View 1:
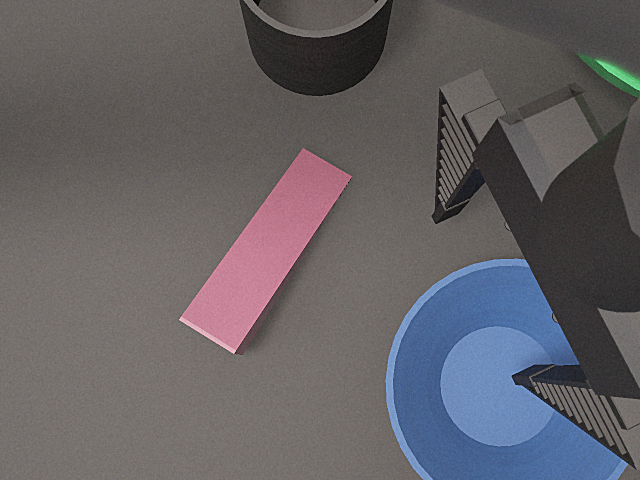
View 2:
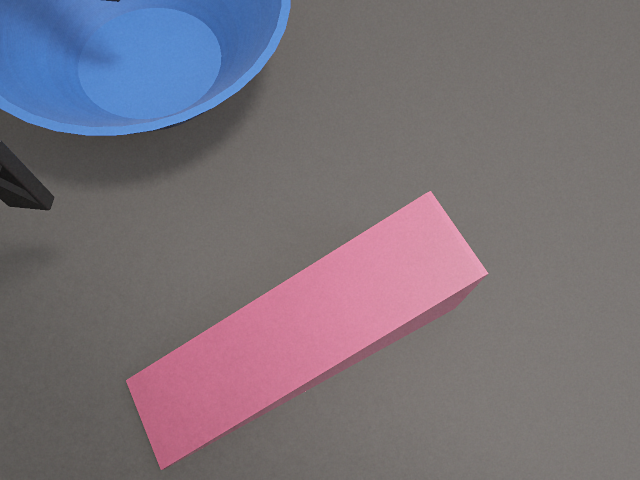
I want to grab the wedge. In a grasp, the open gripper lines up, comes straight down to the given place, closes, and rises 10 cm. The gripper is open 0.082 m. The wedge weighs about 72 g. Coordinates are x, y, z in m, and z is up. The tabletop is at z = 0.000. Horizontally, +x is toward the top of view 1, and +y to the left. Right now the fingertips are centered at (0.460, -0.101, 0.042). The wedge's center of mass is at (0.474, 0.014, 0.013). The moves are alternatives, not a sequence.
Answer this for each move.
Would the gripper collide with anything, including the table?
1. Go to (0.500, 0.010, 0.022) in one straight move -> Yes
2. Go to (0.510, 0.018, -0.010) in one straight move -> Yes
